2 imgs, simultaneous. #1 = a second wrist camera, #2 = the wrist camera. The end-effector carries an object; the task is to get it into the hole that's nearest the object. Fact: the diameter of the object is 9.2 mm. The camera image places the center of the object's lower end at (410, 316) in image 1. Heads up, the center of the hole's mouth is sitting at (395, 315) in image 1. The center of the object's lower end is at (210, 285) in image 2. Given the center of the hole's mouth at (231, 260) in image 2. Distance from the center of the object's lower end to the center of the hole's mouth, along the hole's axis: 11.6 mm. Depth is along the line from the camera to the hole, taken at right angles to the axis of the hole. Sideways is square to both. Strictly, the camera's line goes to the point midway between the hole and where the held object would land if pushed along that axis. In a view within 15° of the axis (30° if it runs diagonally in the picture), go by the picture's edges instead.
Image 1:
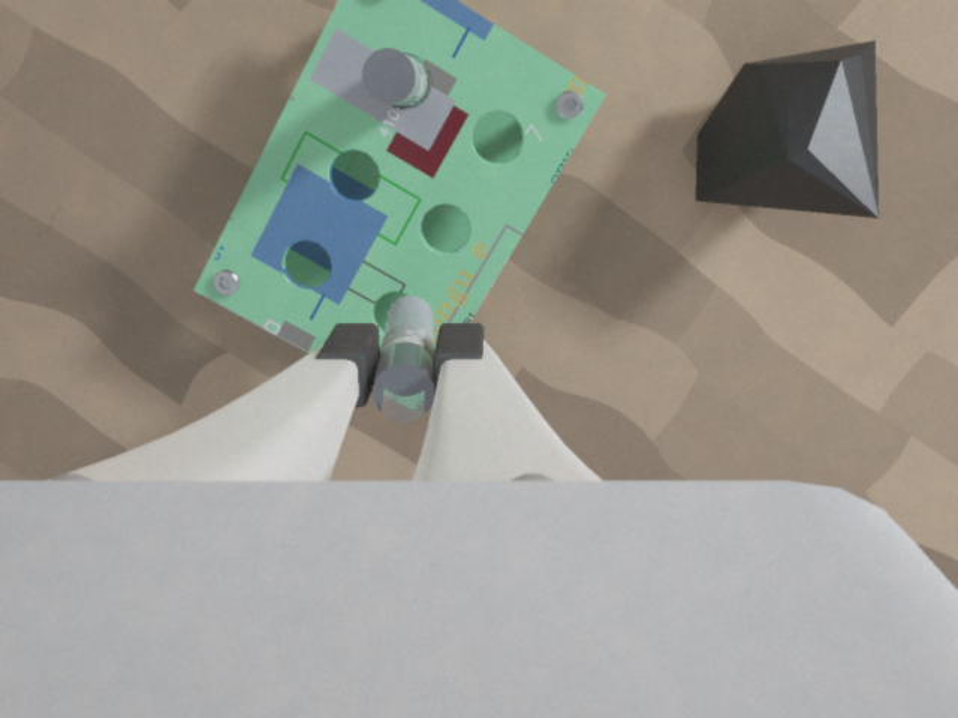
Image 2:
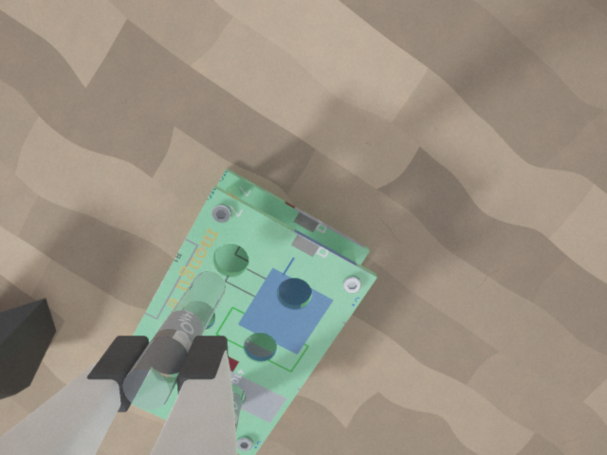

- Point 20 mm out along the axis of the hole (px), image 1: (384, 339)
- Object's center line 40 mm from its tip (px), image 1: (405, 377)
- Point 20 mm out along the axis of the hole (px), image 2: (220, 290)
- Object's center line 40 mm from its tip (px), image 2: (159, 367)
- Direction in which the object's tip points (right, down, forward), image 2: [0.08, -0.32, 0.94]
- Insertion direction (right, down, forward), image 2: [0.00, -0.33, 0.95]
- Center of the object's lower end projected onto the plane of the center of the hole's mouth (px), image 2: (217, 268)
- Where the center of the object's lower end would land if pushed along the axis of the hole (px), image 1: (415, 304)

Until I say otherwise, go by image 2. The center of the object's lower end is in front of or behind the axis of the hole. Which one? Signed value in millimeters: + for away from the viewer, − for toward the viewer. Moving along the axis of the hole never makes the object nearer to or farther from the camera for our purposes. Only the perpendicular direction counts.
4

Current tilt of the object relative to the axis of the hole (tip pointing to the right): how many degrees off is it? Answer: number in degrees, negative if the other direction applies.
4

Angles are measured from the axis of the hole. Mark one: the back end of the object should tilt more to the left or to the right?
right

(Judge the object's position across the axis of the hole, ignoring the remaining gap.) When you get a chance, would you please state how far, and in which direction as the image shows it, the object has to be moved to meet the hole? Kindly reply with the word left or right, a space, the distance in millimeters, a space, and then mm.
right 3 mm

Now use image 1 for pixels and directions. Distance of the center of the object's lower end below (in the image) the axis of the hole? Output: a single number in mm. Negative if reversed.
-3

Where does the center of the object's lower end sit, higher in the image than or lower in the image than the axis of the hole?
Higher
